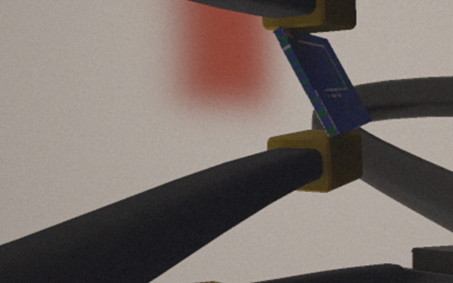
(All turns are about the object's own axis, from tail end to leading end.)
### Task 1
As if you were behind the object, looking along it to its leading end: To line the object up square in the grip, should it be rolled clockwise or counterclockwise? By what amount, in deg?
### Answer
Clockwise, 27°
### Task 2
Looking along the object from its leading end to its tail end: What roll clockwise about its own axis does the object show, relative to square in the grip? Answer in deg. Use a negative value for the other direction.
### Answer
27
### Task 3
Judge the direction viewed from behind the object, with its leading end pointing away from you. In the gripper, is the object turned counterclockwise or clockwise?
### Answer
Counterclockwise
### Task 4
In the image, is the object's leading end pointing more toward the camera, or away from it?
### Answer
Away
